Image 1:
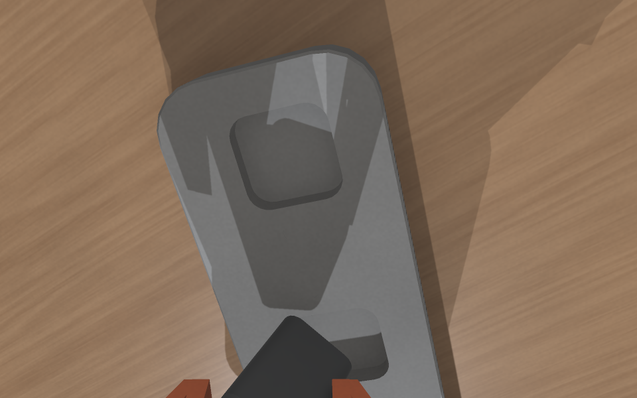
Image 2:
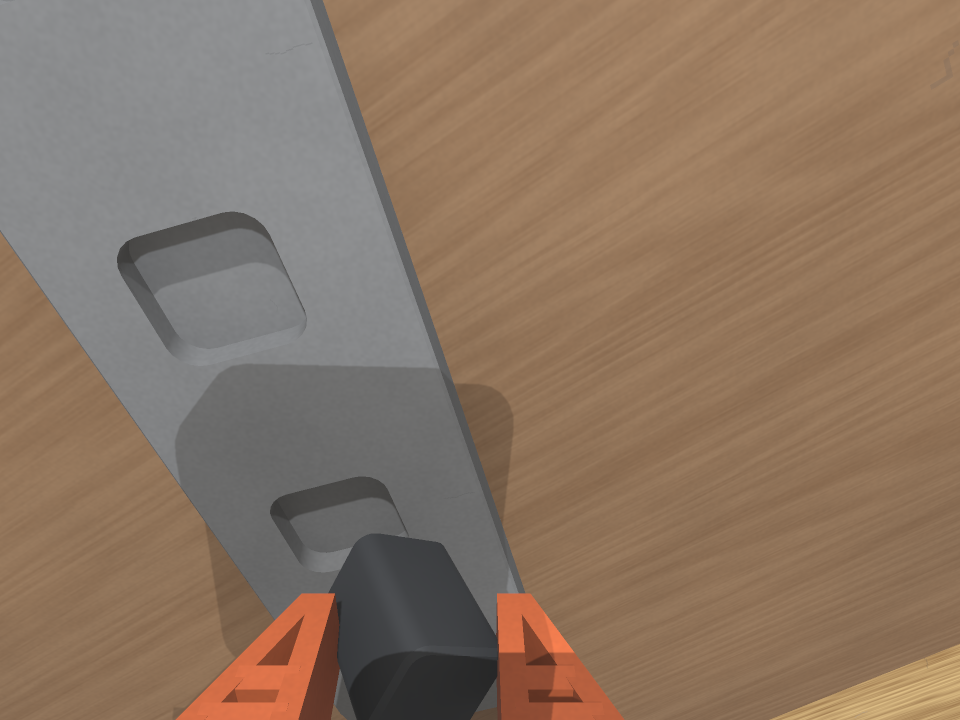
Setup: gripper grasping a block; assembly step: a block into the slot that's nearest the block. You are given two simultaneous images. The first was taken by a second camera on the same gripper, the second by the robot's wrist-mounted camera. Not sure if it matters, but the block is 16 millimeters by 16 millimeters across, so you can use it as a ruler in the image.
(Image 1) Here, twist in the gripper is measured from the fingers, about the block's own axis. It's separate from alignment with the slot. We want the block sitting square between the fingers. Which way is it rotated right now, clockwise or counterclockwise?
Right now it's rotated clockwise, by 30.9°.
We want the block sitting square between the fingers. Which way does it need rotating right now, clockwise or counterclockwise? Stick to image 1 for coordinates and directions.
It needs rotating counterclockwise, by 30.9°.
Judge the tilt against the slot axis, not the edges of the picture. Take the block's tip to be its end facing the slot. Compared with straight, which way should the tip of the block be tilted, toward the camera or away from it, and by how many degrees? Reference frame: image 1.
Away from the camera, 6.3°
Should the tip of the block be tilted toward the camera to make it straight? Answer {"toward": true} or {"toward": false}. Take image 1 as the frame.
{"toward": false}
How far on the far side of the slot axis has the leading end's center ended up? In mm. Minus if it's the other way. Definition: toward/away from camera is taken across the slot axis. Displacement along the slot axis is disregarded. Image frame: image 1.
-2.8
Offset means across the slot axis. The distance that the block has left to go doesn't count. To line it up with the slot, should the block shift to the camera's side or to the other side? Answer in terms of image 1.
the other side
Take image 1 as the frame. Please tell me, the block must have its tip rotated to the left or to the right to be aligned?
To the left.
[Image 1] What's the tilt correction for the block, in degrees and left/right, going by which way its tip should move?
19.3° left
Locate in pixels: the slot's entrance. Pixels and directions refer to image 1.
(340, 348)
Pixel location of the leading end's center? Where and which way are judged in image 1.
(306, 356)
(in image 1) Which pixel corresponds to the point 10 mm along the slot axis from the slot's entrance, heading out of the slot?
(337, 381)
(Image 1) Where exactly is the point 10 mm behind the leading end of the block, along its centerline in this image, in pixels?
(282, 391)
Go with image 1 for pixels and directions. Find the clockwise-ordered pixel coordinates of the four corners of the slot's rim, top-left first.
(287, 319), (374, 305), (392, 377), (309, 388)
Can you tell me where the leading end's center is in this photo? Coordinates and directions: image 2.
(383, 576)
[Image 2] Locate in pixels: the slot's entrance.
(341, 526)
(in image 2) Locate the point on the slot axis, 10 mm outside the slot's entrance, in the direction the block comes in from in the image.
(336, 578)
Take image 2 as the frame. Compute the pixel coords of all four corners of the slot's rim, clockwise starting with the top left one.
(261, 500), (379, 470), (416, 550), (308, 577)
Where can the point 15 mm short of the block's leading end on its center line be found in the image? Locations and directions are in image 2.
(418, 653)
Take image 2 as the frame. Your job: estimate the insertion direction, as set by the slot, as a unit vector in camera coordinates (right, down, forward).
[-0.09, -0.55, 0.83]
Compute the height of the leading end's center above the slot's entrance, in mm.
7.3
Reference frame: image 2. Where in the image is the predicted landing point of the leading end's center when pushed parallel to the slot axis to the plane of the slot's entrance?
(384, 539)
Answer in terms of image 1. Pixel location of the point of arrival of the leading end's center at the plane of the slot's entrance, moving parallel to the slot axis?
(310, 333)
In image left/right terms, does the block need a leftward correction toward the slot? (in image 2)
Yes
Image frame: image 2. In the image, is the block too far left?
No
